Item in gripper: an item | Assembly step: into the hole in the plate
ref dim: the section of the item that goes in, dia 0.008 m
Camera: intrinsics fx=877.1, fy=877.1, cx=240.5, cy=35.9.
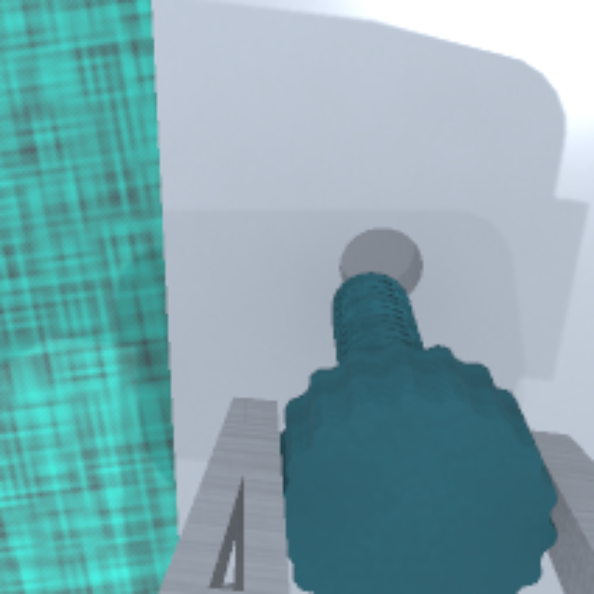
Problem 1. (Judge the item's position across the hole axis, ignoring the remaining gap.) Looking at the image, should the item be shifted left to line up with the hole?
No
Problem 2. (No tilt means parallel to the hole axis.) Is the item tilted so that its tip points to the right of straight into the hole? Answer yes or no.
yes
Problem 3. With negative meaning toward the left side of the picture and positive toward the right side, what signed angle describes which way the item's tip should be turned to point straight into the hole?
-2°
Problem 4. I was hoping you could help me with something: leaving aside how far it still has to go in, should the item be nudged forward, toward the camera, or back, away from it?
forward
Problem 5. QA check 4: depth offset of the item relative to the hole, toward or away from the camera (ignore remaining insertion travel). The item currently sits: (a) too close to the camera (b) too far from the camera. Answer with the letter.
b
